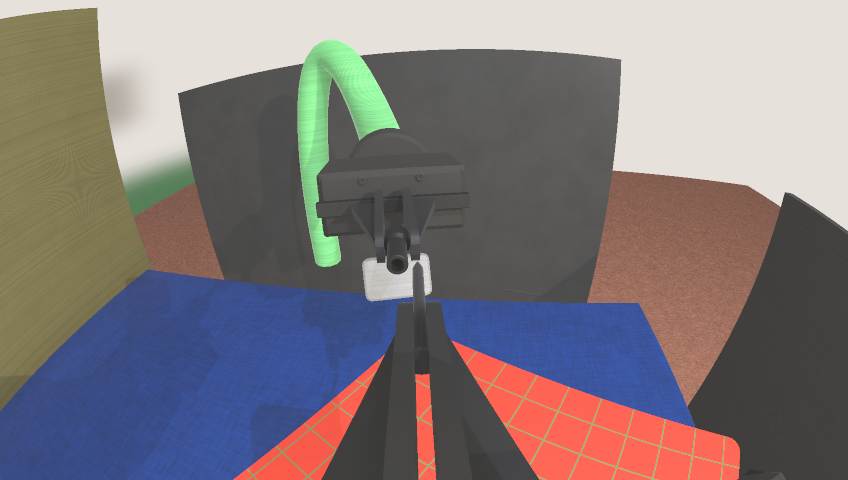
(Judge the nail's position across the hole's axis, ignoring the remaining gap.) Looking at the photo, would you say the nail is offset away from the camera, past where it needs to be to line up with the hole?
No
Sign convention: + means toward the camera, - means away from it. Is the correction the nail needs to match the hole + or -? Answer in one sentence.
The correction is -.
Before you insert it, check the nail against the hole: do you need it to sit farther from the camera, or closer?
Farther
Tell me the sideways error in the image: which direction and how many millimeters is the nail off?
Right, 7.4 mm
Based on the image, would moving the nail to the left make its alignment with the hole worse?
No
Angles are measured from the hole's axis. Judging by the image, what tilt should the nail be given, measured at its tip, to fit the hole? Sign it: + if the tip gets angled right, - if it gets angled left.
-2°
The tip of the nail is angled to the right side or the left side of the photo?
It is angled to the right side.
